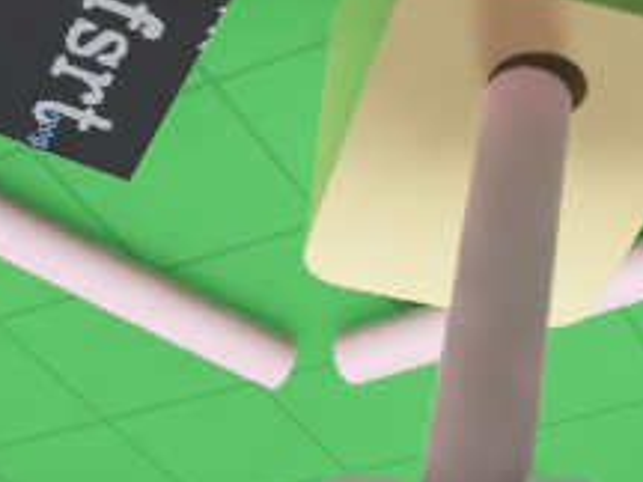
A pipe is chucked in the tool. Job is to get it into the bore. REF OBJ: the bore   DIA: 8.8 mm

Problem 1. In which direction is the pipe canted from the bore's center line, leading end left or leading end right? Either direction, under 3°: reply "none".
Right

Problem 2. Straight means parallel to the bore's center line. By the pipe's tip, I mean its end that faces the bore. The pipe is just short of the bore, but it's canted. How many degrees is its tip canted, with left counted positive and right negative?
-5°

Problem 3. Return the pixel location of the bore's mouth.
(537, 87)

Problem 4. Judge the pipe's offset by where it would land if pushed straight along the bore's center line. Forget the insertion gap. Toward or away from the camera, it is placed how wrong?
Too far away from the camera

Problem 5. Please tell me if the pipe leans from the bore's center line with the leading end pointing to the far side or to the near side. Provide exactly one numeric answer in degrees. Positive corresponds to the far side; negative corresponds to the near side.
7

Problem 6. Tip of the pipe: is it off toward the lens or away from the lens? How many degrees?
Away from the lens, 7°

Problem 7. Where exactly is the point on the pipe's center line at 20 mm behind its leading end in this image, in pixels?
(506, 262)

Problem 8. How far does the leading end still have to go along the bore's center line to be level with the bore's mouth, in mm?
1 mm

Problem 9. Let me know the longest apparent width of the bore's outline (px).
101 px

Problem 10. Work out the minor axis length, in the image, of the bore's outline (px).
71 px

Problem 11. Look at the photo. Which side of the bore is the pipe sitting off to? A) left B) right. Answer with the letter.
A

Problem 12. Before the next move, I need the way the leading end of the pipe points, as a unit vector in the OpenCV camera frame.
[0.07, -0.62, 0.78]

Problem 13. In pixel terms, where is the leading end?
(527, 101)

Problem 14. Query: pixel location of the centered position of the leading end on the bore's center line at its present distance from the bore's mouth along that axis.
(537, 93)
